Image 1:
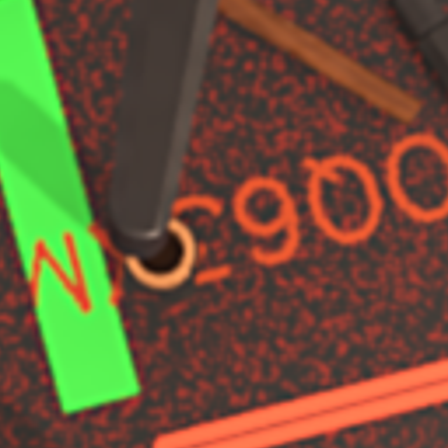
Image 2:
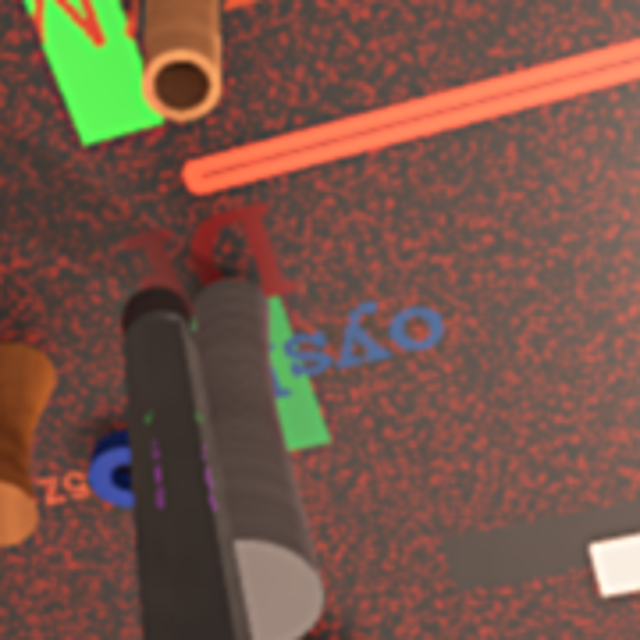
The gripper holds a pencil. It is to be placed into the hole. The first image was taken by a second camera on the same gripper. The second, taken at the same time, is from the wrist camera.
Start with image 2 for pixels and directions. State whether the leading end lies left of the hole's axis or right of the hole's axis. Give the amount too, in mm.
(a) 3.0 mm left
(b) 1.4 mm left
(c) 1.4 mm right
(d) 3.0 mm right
a

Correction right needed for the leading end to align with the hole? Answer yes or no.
Yes

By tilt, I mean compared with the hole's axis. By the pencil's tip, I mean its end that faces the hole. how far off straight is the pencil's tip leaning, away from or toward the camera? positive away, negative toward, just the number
+16.9°

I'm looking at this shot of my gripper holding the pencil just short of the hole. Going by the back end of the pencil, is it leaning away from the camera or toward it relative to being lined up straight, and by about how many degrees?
Toward the camera, 16.9°

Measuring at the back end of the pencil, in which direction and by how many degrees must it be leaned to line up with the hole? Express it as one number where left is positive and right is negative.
+3.3°

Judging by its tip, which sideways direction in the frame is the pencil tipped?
Left
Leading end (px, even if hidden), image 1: (136, 233)
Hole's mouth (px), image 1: (159, 251)
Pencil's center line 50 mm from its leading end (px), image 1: (160, 87)
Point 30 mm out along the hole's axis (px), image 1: (158, 243)
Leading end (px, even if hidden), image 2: (156, 317)
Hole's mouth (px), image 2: (181, 85)
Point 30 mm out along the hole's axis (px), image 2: (180, 184)
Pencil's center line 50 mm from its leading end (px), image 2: (178, 493)
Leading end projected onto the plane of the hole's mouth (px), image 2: (163, 87)
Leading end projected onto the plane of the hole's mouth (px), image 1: (144, 251)
